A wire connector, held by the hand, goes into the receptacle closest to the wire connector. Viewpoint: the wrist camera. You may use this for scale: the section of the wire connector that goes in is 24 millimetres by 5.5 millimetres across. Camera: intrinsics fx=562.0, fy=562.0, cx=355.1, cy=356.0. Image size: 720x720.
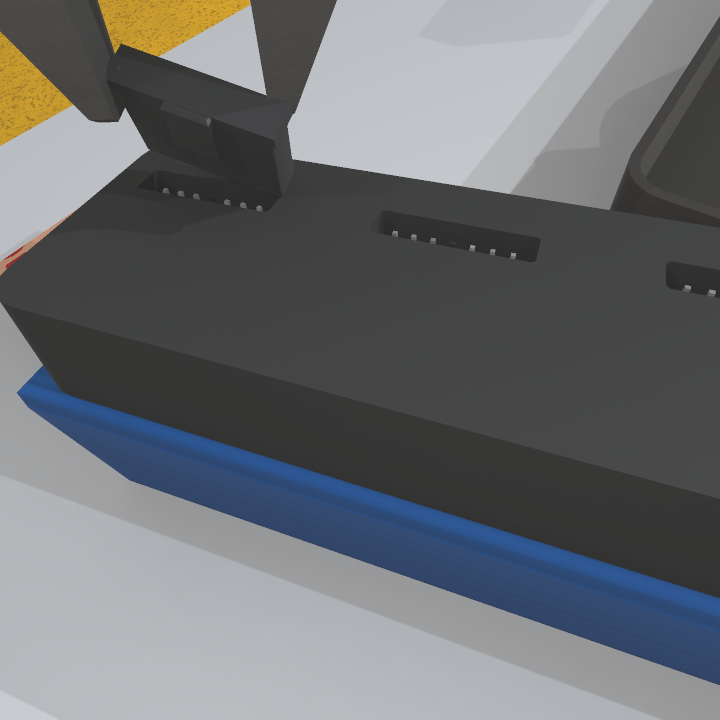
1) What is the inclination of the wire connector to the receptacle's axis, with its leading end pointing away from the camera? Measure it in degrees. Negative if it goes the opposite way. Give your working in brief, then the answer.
If it were straight, the wire connector would be seen about 62° from end-on
It's seen about 34° from end-on
Its back end leans 62 - 34 = 28° towards the camera, so its leading end points away from the camera
Answer: 28
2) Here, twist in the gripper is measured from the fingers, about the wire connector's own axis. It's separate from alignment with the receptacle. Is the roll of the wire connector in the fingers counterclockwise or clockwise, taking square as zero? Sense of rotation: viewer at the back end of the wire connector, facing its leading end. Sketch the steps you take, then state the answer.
Across its leading end, its midline runs from [154, 135] to [288, 185]
Square in the fingers, that would run from [146, 160] to [294, 159]
So it's rolled about 23° clockwise
Answer: Clockwise
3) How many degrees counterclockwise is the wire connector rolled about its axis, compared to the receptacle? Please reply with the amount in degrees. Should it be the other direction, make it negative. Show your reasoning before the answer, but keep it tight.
Across its leading end, its midline runs from [154, 135] to [288, 185]
Matched to the receptacle, that would run from [153, 137] to [289, 183]
So it's rolled about 1° clockwise
Answer: -1
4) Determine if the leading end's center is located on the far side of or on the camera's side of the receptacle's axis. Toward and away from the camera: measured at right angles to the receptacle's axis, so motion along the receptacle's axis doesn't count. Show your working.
Leading end at [220, 160], receptacle at [209, 189]
Gap along the axis ≈ 3.7 mm
Pushed straight in, it lands at [225, 180]
Its miss has a component of 6.1 px away from the camera
Scale that way ≈ 3.14 px/mm
Offset = 6.1 / 3.14 = 1.9 mm
Answer: Far side
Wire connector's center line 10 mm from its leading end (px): [207, 121]
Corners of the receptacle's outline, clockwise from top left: [136, 187], [156, 169], [283, 192], [267, 212]
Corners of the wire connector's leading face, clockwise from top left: [161, 122], [295, 171], [282, 199], [146, 149]
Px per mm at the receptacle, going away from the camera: 3.2
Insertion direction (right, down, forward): [0.03, 0.67, 0.74]
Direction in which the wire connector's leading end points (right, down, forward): [-0.03, 0.23, 0.97]
